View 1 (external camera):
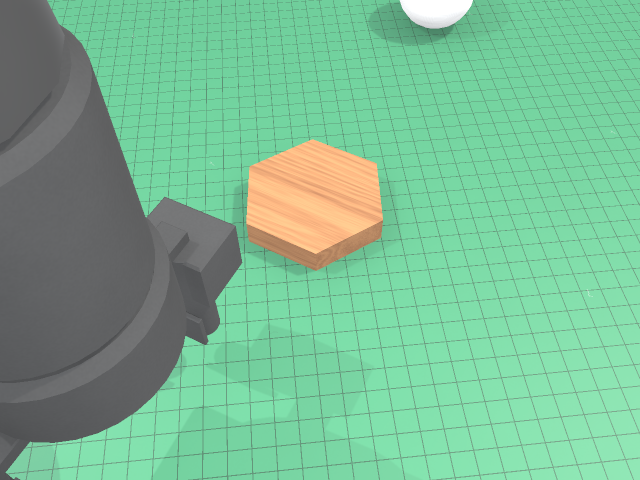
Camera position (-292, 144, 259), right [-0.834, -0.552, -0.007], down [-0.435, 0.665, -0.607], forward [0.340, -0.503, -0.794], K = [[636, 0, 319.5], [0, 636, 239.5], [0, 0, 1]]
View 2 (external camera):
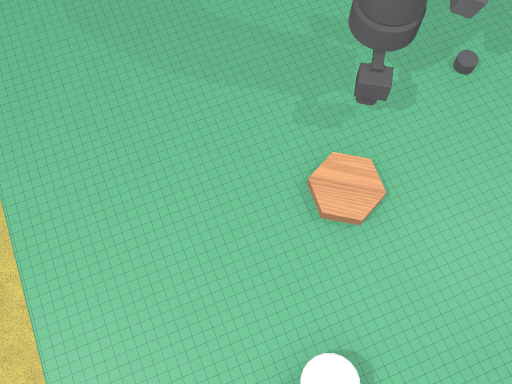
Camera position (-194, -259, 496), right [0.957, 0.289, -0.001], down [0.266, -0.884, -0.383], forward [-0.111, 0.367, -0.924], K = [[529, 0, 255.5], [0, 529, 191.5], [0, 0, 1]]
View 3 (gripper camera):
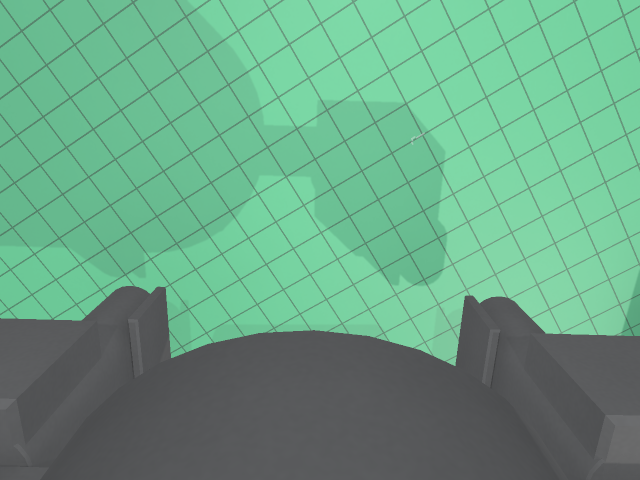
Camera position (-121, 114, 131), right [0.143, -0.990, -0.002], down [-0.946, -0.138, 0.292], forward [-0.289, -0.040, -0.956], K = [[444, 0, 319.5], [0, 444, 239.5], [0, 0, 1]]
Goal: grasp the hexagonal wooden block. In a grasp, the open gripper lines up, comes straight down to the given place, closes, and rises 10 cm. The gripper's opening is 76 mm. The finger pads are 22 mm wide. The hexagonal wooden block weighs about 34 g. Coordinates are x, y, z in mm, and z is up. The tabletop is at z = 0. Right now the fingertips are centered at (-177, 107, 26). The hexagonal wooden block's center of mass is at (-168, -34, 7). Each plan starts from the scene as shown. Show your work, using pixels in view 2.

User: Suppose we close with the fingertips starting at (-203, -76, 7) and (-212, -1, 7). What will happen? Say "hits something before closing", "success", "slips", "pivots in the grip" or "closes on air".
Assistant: Open fingertips: (300, 216) and (311, 148)
Their height above the table: 7 mm
Way in: clear.
The fingers overlap it by 8 mm from their tips.
They meet a corner or a slope.
That's too steep for friction to hold.
Answer: slips

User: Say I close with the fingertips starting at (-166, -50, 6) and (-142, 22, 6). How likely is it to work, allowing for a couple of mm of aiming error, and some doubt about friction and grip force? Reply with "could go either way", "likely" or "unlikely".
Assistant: Open fingertips: (344, 202) and (382, 147)
Their height above the table: 6 mm
Way in: a finger hits the hexagonal wooden block at (342, 198).
Answer: unlikely
